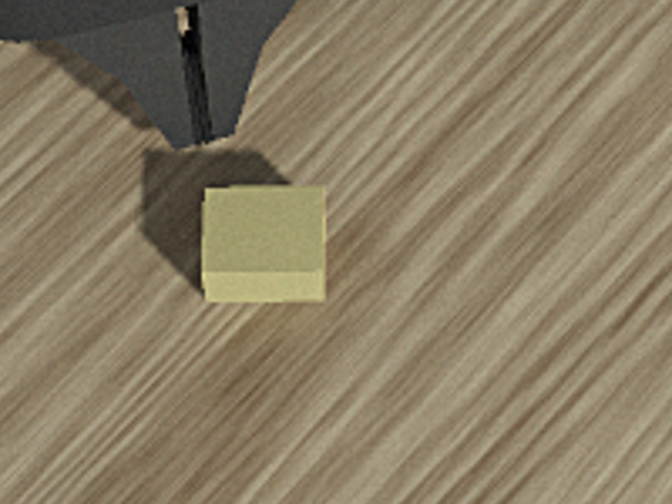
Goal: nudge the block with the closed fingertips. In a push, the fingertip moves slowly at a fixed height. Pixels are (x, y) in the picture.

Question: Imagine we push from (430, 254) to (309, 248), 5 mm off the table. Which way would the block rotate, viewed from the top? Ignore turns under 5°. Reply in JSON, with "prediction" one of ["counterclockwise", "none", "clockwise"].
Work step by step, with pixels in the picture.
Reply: In the picture, it goes mostly left.
The center of mass is at (264, 244).
The push's line passes through the center of mass.
Pushing left, through the center of mass, slides it with almost no turn.
Answer: {"prediction": "none"}
